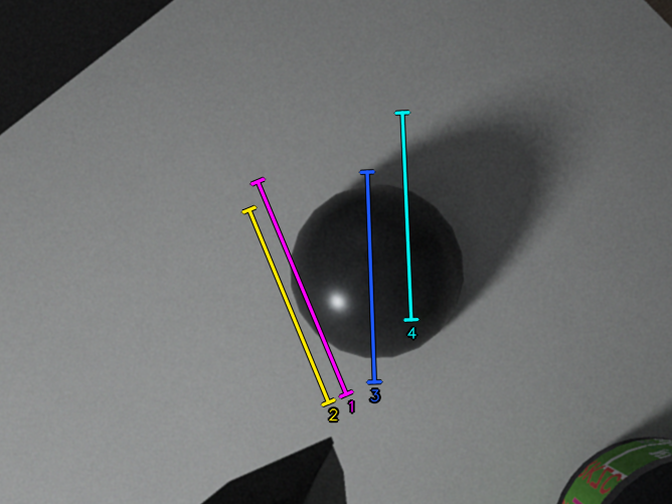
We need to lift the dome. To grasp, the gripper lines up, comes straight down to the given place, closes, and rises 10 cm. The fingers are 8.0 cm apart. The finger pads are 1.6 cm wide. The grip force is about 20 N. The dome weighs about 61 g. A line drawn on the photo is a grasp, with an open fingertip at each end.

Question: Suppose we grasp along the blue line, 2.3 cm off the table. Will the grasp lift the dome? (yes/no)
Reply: no
